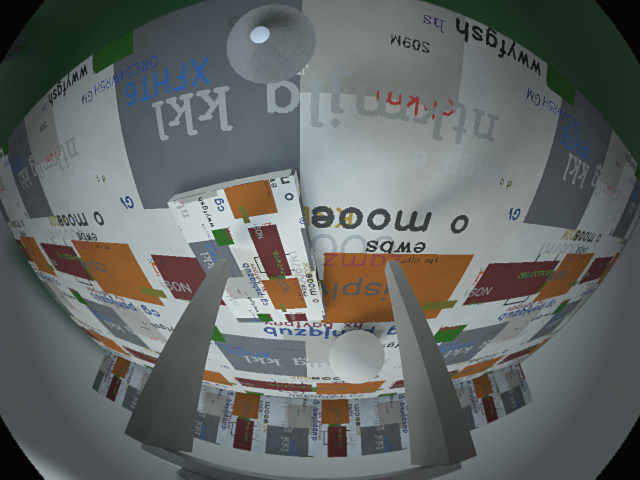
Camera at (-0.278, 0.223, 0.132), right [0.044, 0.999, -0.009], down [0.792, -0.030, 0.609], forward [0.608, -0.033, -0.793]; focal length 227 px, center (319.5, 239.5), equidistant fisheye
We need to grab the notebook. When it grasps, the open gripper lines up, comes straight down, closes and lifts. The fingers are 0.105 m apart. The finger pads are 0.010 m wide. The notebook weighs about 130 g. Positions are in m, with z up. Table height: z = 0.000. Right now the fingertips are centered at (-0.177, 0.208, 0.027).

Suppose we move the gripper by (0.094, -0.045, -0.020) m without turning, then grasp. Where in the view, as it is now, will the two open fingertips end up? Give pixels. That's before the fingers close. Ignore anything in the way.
(224, 314) and (322, 319)

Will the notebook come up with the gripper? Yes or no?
No

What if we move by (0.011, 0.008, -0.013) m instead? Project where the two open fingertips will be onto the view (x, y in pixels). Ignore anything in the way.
(247, 262) and (390, 263)
